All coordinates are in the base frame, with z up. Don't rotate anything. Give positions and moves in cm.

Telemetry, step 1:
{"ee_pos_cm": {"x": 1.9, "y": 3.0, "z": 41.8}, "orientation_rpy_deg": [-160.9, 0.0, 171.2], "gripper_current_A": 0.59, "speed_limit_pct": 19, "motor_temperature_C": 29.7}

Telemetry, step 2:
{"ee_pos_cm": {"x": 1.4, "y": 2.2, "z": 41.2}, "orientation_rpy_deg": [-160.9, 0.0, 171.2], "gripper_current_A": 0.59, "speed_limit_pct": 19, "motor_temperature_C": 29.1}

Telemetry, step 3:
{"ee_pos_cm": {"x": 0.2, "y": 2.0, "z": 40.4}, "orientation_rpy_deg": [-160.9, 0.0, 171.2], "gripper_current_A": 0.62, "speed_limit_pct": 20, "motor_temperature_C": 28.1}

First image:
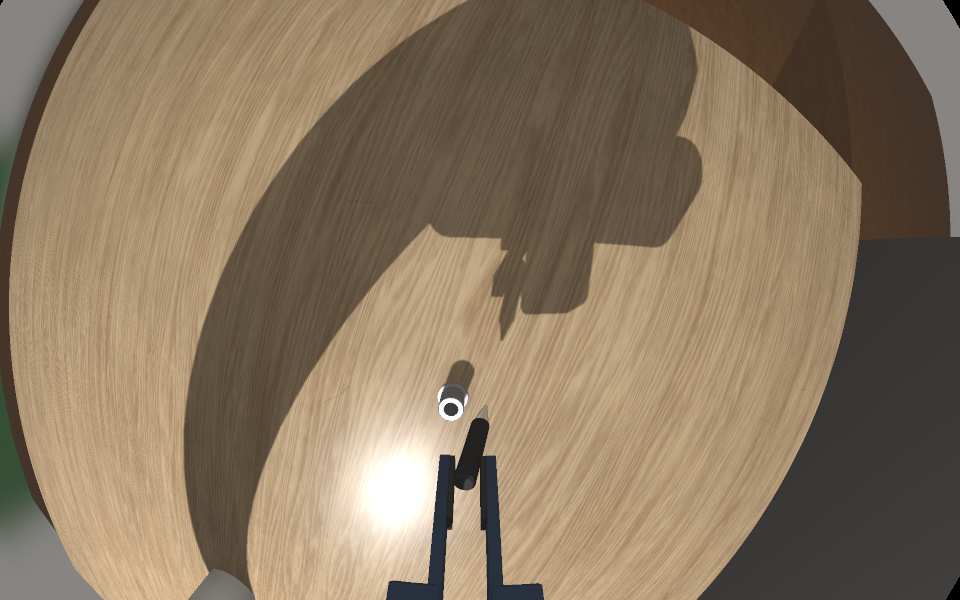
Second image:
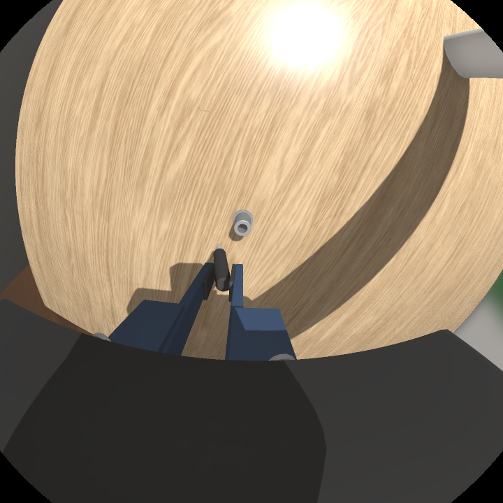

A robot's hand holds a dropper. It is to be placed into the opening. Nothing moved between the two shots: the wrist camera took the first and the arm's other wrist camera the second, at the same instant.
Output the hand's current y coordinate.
2.0 cm
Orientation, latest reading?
[-160.9, 0.0, 171.2]
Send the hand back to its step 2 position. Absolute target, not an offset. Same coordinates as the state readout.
{"x": 1.4, "y": 2.2, "z": 41.2}
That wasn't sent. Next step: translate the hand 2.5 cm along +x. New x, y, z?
{"x": 2.7, "y": 2.0, "z": 40.4}
